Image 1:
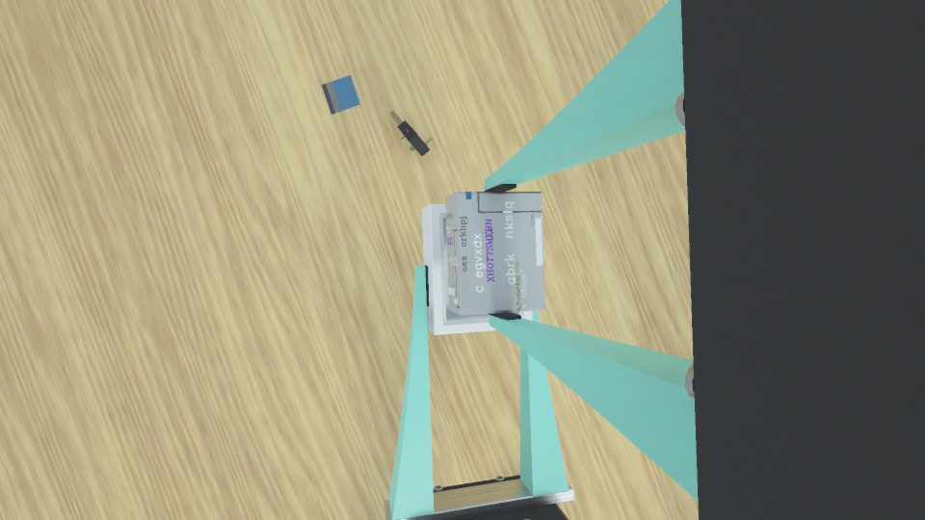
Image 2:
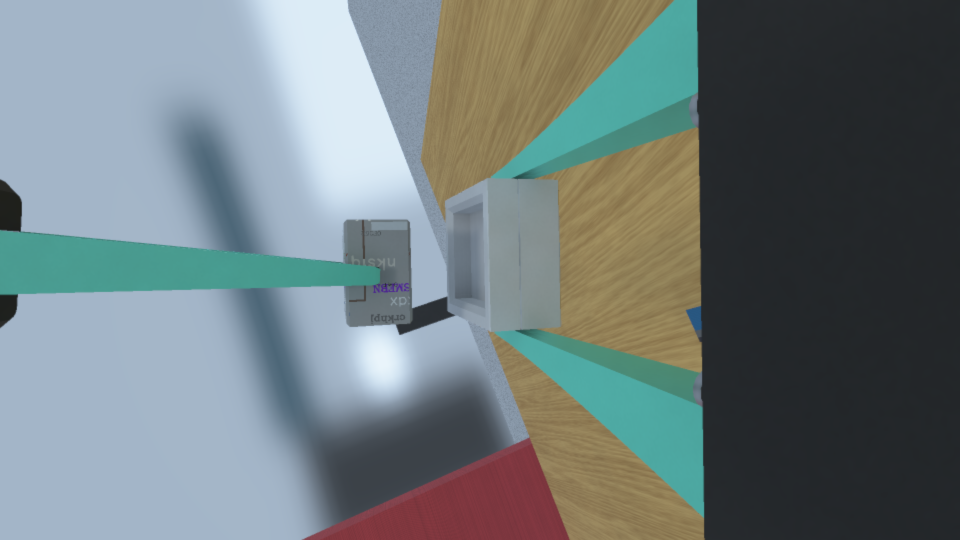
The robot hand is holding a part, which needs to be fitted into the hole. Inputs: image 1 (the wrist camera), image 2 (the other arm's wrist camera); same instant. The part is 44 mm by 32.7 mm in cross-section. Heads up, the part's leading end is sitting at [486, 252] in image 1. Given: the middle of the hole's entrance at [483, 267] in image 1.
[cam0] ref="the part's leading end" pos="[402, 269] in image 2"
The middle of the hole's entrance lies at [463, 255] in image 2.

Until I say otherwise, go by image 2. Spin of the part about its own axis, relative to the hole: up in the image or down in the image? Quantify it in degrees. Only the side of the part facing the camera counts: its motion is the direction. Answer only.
0.0°
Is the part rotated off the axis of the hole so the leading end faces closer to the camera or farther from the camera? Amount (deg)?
0.0°
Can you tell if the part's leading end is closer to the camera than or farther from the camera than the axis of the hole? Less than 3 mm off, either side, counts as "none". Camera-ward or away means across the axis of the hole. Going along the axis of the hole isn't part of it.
Farther
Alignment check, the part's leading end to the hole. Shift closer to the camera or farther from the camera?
Closer
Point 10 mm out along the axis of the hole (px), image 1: [489, 268]
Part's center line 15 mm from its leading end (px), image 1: [498, 252]
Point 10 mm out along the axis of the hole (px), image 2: [436, 256]
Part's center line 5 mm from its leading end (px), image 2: [388, 270]
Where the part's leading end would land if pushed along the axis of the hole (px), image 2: [459, 268]
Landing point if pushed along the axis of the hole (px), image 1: [472, 253]
